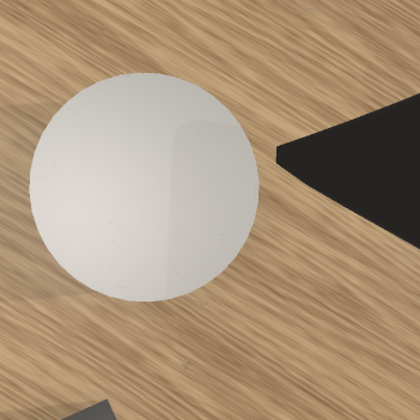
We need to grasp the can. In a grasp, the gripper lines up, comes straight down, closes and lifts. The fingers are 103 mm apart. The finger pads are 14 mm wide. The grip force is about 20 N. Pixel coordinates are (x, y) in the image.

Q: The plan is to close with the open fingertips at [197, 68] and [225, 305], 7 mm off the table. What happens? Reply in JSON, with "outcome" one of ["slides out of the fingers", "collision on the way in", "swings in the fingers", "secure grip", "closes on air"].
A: {"outcome": "slides out of the fingers"}
